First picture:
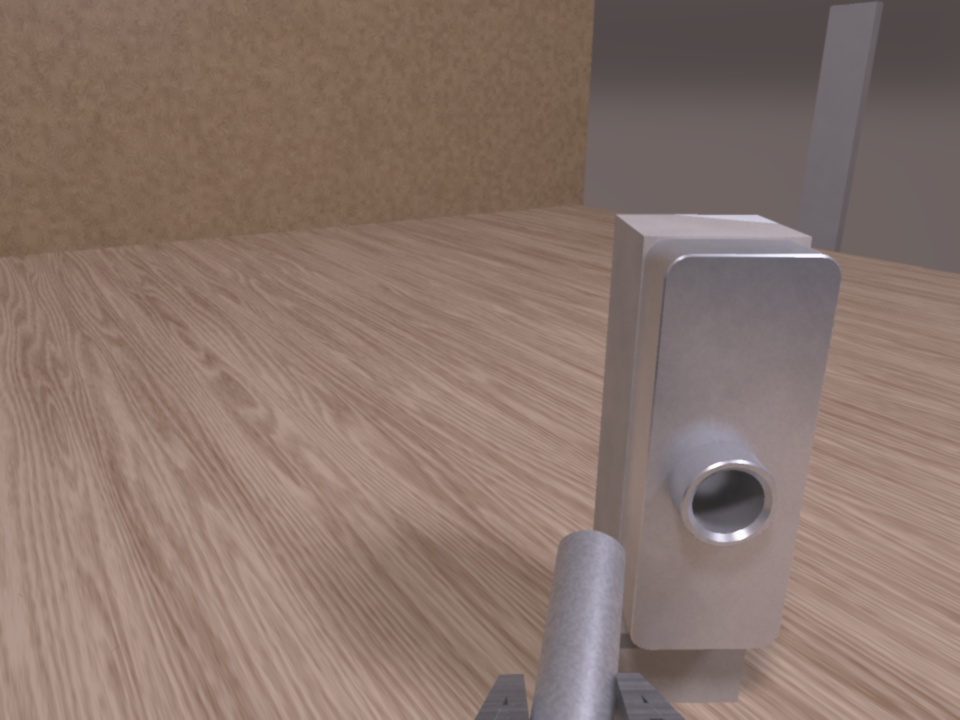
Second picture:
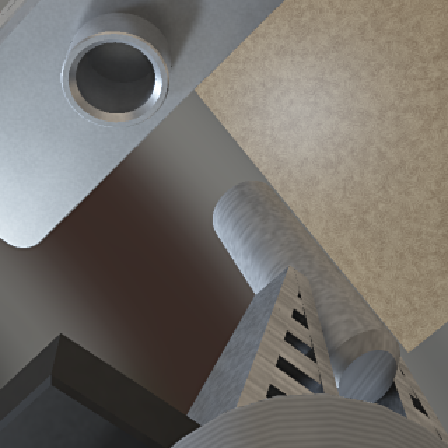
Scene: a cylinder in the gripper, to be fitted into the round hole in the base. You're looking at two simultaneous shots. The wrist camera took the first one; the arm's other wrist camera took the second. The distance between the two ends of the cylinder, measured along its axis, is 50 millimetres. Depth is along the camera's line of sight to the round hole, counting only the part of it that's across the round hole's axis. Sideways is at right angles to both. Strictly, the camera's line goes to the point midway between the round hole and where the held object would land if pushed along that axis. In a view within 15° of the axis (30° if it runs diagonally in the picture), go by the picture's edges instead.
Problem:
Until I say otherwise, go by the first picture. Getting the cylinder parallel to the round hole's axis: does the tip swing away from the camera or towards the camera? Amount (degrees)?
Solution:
9° away

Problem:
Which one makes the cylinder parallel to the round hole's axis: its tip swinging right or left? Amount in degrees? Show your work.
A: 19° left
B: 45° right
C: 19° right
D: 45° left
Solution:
Tip at (592, 546)
30 mm back along its center line: (577, 670)
If it were straight, that would be at (620, 641)
The difference has a component of 53.6 px left
At about 5.38 px/mm, that's 53.6 / 5.38 = 10.0 mm
Its back end leans asin(10.0 / 30) = 19° that way, so its tip points right
=> A

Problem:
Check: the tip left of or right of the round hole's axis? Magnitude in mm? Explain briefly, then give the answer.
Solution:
Tip at (592, 546), round hole at (730, 505)
Gap along the axis ≈ 14.0 mm
Pushed straight in, it lands at (582, 512)
Its miss has a component of 136.8 px left
Scale that way ≈ 4.25 px/mm
Offset = 136.8 / 4.25 = 32.2 mm
=> 32.2 mm left
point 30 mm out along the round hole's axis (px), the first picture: (782, 583)
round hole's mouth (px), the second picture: (115, 81)
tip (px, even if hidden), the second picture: (241, 207)
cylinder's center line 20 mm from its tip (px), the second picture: (283, 264)
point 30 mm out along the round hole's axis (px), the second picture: (96, 159)
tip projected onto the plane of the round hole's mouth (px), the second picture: (239, 168)

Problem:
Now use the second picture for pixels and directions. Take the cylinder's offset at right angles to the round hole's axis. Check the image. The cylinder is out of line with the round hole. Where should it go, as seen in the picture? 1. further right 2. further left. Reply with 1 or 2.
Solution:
2

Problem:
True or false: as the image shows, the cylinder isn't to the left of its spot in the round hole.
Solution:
True
